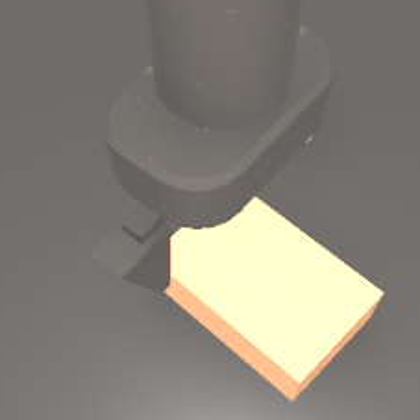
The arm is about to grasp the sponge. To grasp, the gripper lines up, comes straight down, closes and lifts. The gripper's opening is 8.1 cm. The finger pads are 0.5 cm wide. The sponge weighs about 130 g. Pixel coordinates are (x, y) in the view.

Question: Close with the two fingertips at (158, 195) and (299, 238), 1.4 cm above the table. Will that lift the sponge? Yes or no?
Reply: No
